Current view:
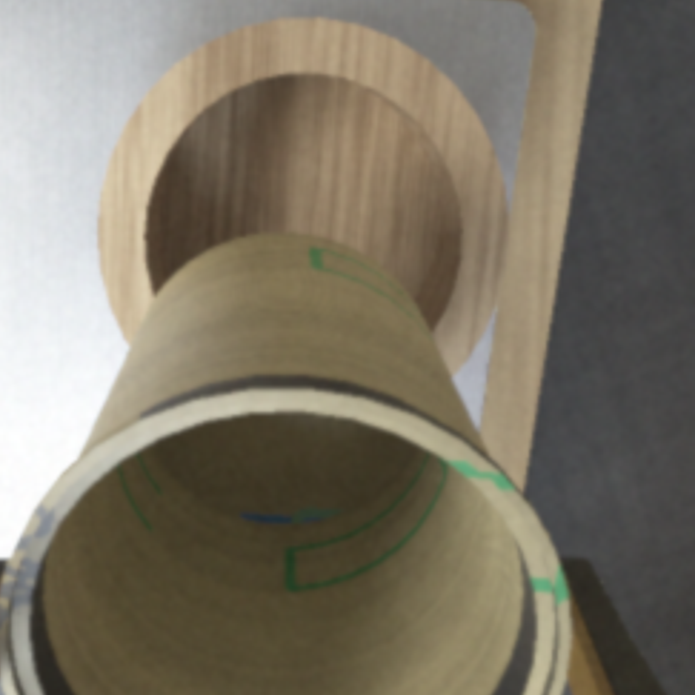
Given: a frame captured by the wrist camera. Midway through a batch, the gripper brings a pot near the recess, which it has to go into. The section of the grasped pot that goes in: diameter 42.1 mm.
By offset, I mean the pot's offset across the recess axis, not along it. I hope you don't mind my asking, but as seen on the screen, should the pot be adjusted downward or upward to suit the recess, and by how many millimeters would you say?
Upward, 17 mm
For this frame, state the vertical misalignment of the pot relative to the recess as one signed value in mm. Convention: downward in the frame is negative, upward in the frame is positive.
-17 mm
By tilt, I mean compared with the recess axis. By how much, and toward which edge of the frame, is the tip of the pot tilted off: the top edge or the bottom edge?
7° toward the top edge
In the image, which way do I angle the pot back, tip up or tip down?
Tip down
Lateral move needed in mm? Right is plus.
3 mm
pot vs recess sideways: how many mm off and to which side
3 mm, left
